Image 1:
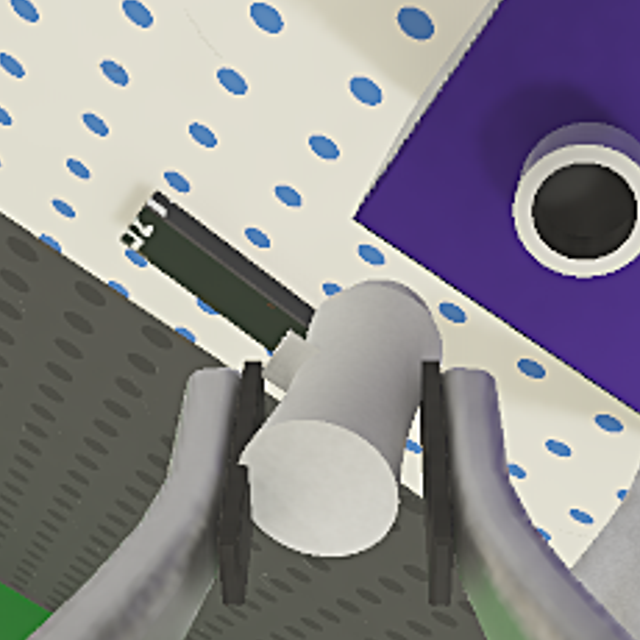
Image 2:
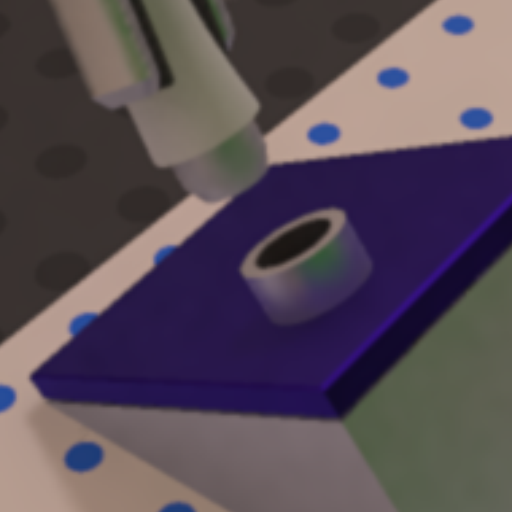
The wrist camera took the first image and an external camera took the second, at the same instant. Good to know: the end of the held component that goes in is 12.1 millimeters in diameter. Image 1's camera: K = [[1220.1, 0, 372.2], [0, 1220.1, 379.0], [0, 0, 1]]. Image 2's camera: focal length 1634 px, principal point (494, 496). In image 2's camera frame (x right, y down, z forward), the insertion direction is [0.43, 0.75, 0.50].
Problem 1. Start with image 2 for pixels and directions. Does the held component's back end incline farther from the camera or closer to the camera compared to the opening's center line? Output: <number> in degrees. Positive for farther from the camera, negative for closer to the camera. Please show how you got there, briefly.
Leading end at (235, 183)
10 mm back along its center line: (196, 115)
If it were straight, that would be at (195, 116)
The difference has a component of 0.0 px farther from the camera
At about 1.94 px/mm, that's 0.0 / 1.94 = 0.0 mm
Its back end leans asin(0.0 / 10) = 0° that way
So: 0
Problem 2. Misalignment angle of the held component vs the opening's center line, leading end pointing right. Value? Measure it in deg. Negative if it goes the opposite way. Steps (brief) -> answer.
Leading end at (235, 183)
10 mm back along its center line: (196, 115)
If it were straight, that would be at (195, 116)
The difference has a component of 0.7 px right
At about 7.92 px/mm, that's 0.7 / 7.92 = 0.1 mm
Its back end leans asin(0.1 / 10) = 1° that way, so its leading end points left
So: -1
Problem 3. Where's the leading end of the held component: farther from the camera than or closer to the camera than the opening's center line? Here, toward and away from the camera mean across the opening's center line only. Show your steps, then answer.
Image 2: leading end at (235, 183), opening at (292, 243)
Image 1: leading end at (387, 316), opening at (584, 212)
Let g be the gap along the axis, d the offset away from image 2's camera, and s the offset to the right in image 2
s ≈ -2.5 mm
In image 2 it looks 10.3 mm out along the axis: 0.95 g + 0.32 d = 10.3
In image 1 it looks -20.7 mm across the axis (right is positive): 0.88 d + 0.47 s = -20.7
Solving: g = 18.3 mm, d = -22.2 mm
So: closer
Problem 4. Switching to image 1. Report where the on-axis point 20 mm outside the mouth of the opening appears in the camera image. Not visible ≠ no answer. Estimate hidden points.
(574, 281)
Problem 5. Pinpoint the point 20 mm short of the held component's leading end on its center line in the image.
(351, 405)
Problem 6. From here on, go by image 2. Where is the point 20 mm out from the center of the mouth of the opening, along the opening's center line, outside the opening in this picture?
(222, 125)
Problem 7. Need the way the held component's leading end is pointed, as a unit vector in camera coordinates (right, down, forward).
[0.43, 0.76, 0.50]
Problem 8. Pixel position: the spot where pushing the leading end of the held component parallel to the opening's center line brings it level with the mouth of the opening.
(305, 298)
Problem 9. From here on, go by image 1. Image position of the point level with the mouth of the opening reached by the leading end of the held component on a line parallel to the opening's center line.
(414, 252)
